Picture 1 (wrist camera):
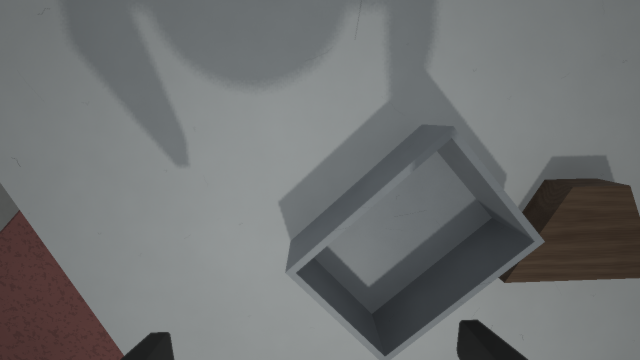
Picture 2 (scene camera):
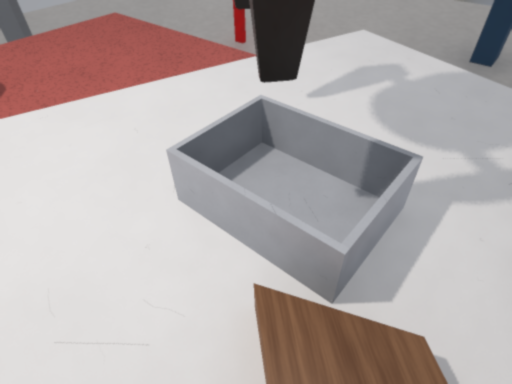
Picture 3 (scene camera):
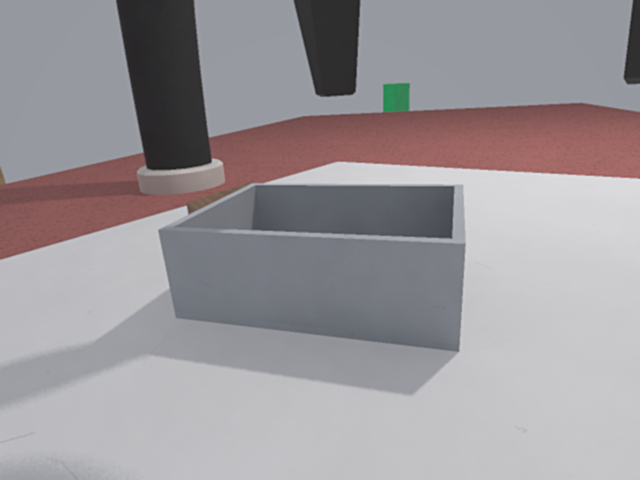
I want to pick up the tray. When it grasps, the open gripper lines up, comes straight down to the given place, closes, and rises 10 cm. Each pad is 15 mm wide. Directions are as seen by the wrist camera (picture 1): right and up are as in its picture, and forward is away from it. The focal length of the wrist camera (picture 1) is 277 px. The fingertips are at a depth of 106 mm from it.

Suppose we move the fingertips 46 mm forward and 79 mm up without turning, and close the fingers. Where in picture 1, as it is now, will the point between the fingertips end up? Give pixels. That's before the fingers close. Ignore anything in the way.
[317, 148]

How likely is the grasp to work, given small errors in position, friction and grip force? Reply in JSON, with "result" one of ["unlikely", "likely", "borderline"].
{"result": "unlikely"}

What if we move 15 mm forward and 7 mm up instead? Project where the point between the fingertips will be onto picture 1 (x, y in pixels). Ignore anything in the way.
[317, 305]

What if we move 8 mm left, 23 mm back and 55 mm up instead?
[288, 201]

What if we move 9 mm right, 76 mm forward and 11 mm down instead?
[331, 291]

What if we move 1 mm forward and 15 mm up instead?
[317, 301]
